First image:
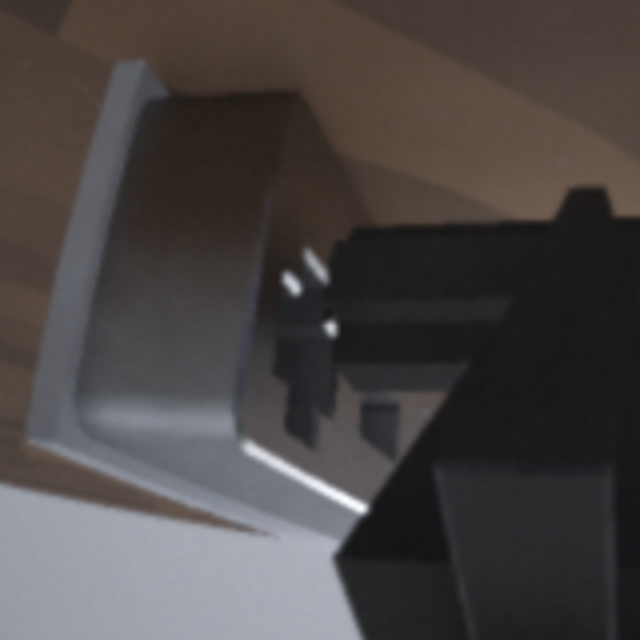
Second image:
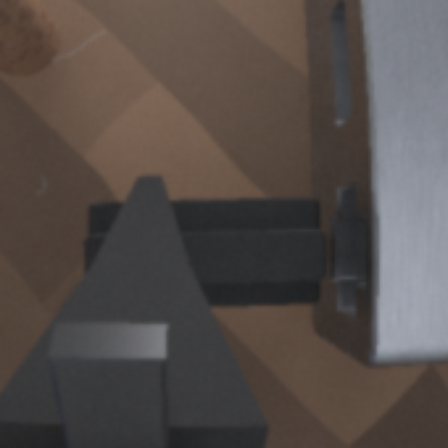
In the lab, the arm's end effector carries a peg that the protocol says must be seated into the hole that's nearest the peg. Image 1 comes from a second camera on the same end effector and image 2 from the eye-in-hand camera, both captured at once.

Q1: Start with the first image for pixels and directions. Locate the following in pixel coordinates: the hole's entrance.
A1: [310, 352]

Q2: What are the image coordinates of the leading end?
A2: [347, 308]

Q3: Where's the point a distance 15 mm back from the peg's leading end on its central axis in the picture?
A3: [430, 306]

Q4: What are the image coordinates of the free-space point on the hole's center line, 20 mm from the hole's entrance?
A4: [422, 355]

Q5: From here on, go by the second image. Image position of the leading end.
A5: [316, 248]

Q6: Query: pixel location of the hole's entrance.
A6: [346, 249]

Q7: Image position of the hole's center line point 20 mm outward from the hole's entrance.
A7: [266, 250]

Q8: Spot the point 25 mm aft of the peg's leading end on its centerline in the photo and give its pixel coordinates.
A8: [220, 251]

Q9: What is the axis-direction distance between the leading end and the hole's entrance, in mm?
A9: 6

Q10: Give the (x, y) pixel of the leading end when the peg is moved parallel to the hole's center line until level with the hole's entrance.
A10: [337, 248]

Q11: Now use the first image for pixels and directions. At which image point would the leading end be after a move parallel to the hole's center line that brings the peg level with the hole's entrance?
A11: [316, 308]

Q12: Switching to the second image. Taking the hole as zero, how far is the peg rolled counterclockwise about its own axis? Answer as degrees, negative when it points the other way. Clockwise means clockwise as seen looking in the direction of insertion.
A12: -7

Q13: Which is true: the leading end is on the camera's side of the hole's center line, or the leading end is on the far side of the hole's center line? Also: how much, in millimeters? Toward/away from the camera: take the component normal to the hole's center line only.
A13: 8 mm to the far side

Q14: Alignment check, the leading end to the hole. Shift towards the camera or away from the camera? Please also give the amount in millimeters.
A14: 8 mm towards

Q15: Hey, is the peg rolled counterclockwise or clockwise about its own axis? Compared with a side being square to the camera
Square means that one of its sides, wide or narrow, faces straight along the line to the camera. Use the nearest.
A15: clockwise

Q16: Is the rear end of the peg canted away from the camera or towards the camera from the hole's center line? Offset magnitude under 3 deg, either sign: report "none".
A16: none

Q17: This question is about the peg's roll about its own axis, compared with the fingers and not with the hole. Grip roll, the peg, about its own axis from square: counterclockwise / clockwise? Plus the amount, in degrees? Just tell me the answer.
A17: 27 deg counterclockwise
